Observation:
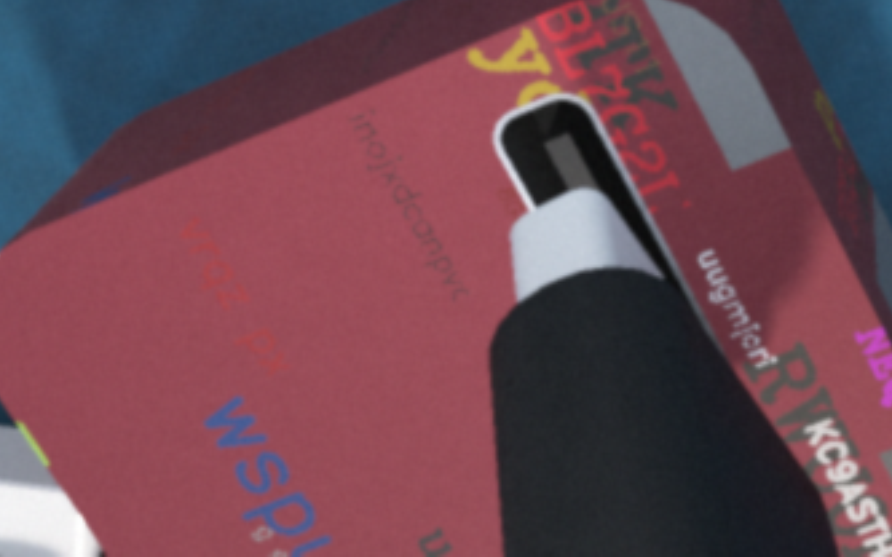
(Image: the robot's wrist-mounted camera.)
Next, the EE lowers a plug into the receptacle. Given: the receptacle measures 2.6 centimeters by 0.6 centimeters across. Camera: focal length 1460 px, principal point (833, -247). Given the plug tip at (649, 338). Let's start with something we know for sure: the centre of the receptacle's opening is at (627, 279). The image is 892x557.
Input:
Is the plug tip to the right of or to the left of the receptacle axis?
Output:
right
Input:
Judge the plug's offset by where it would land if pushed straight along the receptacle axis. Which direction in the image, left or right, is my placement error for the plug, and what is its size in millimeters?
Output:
Right, 2.1 mm
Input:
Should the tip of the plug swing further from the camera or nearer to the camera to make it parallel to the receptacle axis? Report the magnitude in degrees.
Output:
9° further
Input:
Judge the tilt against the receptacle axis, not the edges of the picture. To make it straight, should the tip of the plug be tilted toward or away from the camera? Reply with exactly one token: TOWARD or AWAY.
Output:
AWAY
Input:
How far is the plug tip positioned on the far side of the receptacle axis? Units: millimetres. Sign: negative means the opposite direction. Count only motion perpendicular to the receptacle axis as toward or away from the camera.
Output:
-1.4
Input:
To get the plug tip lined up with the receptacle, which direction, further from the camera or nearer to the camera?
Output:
further
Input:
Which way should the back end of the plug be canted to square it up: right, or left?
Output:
It should be canted left.
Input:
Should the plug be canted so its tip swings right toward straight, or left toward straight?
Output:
Right
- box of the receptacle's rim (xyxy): [502, 100, 745, 447]
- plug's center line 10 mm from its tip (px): (678, 488)
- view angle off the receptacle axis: 35°
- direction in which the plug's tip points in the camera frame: [-0.26, -0.43, 0.86]
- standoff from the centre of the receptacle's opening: 7.2 mm
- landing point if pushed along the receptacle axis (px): (663, 266)
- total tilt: 20°
